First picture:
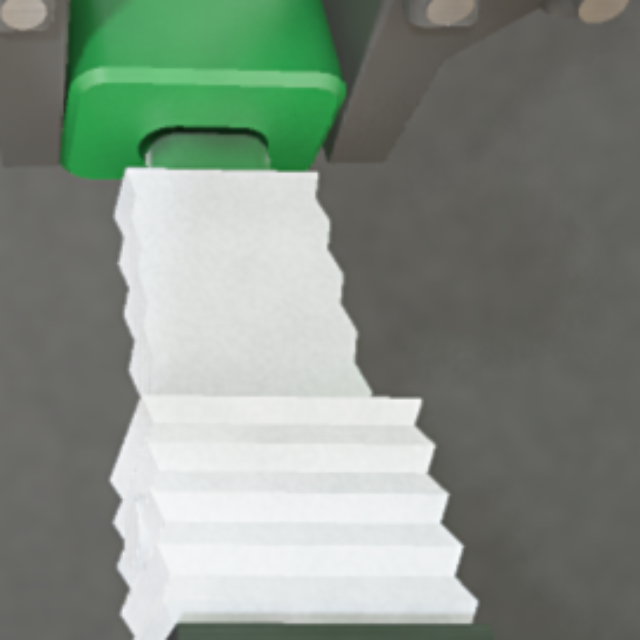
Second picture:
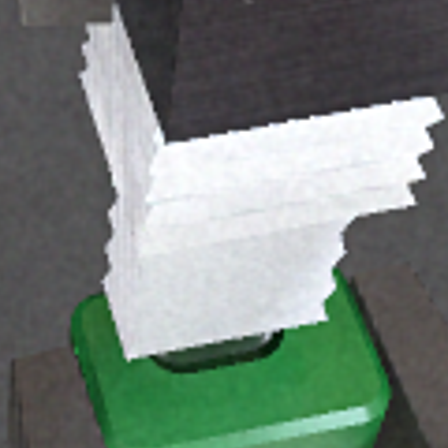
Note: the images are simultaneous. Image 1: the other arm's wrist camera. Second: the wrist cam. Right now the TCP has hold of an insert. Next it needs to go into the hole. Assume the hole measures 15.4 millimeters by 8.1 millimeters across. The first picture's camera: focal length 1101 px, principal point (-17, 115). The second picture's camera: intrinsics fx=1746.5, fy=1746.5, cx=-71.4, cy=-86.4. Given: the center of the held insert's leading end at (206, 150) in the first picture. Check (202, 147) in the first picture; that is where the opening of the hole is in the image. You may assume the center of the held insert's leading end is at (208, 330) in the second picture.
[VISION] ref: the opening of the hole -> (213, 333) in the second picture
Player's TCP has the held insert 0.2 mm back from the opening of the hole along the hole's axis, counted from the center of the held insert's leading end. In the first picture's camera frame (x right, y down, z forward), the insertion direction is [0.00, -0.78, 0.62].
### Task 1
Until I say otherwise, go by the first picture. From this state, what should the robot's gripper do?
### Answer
It's lined up and straight, so slide it straight in.
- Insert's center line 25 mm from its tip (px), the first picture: (238, 343)
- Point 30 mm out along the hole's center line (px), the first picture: (241, 385)
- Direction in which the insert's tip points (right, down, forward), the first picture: [-0.01, -0.78, 0.63]
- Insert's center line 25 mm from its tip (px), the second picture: (230, 201)
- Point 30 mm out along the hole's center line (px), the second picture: (242, 174)
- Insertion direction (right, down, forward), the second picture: [0.03, 0.68, 0.73]
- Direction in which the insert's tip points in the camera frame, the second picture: [0.03, 0.68, 0.73]
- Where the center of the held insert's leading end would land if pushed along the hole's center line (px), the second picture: (208, 331)
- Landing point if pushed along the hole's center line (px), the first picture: (205, 149)
